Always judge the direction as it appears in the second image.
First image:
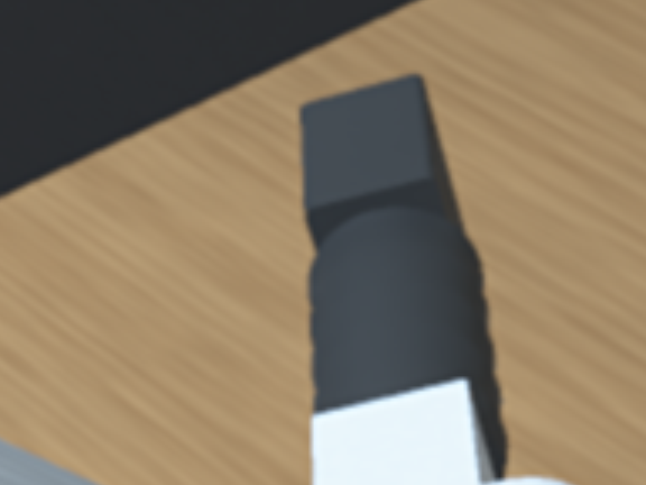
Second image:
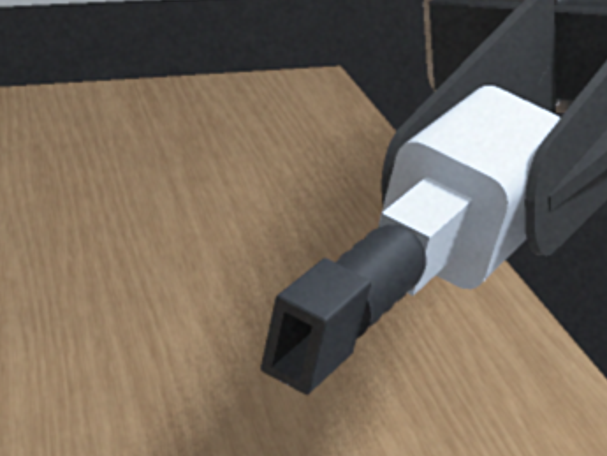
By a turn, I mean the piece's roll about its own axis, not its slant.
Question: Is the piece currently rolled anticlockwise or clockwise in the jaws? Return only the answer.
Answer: clockwise

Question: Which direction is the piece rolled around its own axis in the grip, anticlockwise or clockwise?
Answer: clockwise
